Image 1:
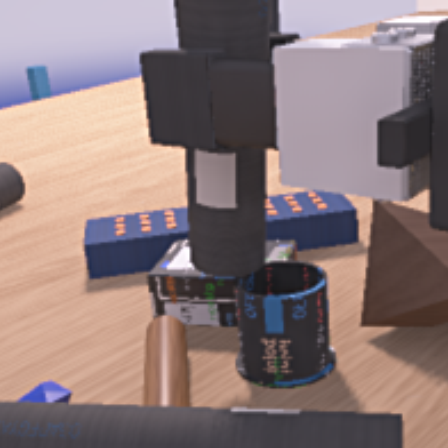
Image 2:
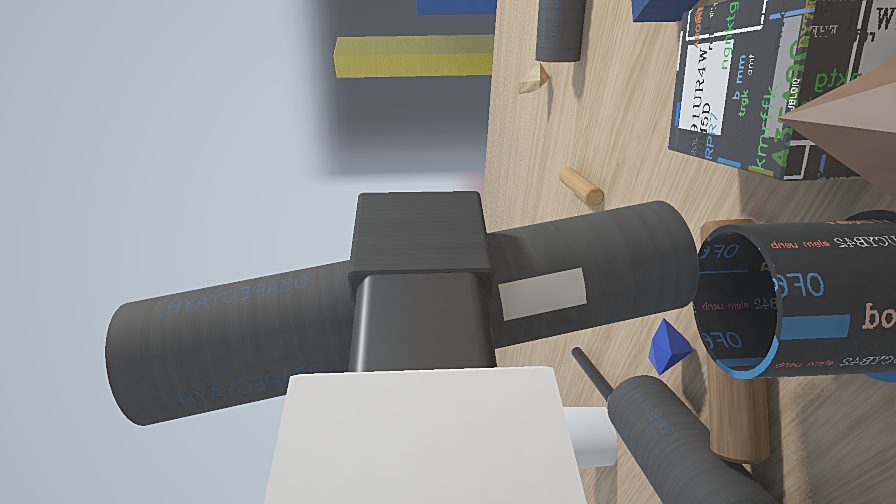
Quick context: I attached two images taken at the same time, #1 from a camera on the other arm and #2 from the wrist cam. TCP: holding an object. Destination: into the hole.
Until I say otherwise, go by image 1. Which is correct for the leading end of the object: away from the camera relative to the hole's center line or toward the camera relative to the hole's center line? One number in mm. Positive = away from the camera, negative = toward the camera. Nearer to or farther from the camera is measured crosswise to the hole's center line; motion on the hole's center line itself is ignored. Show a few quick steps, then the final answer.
Image 1: leading end at [227, 257], hole at [280, 278]
Image 2: leading end at [665, 254], hole at [730, 300]
Let g be the gap along the axis, d the offset away from image 1's camera, and s the offset to the right in image 1
s ≈ -17.2 mm
In image 1 it looks 8.3 mm out along the axis: 0.91 g + 0.41 d + 0.02 s = 8.3
In image 2 it looks -11.4 mm across the axis (down is positive): -0.99 d + 0.16 s = -11.4
Solving: g = 5.6 mm, d = 8.7 mm
Answer: 8.7
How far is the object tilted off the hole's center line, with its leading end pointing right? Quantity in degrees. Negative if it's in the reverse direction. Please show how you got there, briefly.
Leading end at [227, 257]
50 mm back along its center line: [225, 116]
If it were straight, that would be at [213, 109]
The difference has a component of 12.6 px right
At about 3.24 px/mm, that's 12.6 / 3.24 = 3.9 mm
Its back end leans asin(3.9 / 50) = 4° that way, so its leading end points left
Answer: -4
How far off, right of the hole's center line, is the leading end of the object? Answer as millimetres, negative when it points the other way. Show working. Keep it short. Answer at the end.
Leading end at [227, 257], hole at [280, 278]
Gap along the axis ≈ 5.4 mm
Pushed straight in, it lands at [229, 271]
Its miss has a component of 50.7 px left
Scale that way ≈ 2.96 px/mm
Offset = 50.7 / 2.96 = 17.1 mm
Answer: -17.1
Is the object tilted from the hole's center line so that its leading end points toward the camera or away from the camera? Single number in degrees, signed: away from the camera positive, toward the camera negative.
9
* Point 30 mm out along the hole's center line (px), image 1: [274, 191]
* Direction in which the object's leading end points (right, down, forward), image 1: [0.00, 0.83, 0.55]
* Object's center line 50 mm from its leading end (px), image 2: [459, 296]
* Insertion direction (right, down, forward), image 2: [1.00, -0.03, 0.04]
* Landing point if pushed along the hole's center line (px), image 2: [687, 253]
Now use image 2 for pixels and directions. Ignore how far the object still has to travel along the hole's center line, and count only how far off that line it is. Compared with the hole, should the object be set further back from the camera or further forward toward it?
Further forward
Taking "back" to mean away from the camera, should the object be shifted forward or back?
forward
